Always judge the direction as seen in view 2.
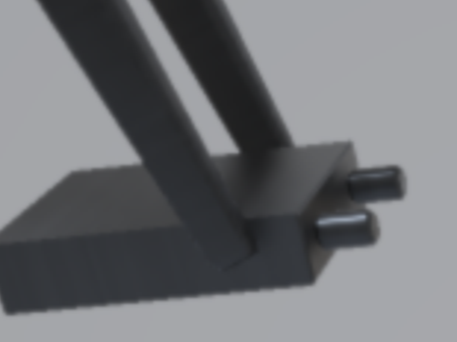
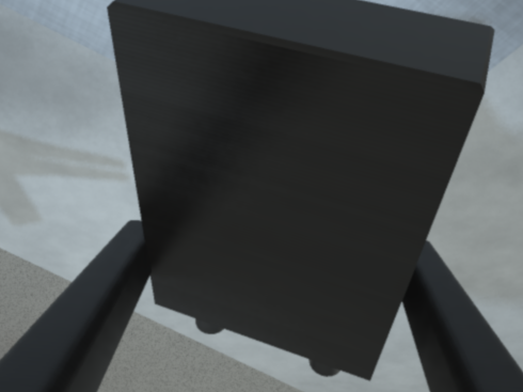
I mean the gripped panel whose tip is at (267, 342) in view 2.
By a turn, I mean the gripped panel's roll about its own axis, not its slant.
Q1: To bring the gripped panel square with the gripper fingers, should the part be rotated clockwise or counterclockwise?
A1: counterclockwise

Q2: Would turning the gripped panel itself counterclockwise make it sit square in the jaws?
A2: yes
